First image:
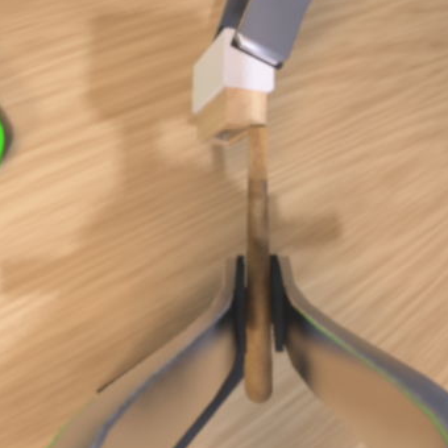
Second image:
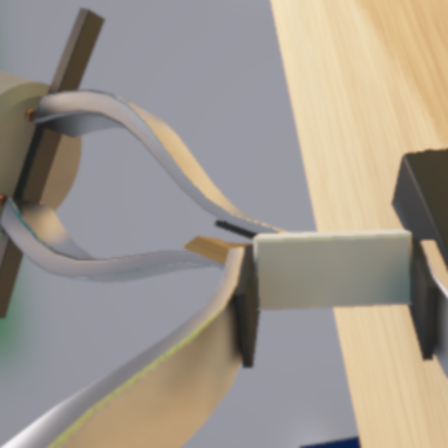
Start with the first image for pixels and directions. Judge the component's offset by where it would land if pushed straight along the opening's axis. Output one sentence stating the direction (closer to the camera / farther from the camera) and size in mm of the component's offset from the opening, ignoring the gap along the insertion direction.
The component is 27.8 mm closer to the camera.
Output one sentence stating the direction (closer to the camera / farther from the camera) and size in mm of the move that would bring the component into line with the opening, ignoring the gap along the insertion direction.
Move it 27.8 mm farther from the camera.
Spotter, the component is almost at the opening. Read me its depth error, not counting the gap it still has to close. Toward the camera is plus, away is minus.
+27.8 mm
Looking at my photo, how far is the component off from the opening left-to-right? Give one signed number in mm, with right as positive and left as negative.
+7.4 mm
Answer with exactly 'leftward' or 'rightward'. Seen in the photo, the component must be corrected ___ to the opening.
leftward
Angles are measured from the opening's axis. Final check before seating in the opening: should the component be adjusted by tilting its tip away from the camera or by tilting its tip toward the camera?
It should be adjusted by tilting its tip 17.2° away from the camera.
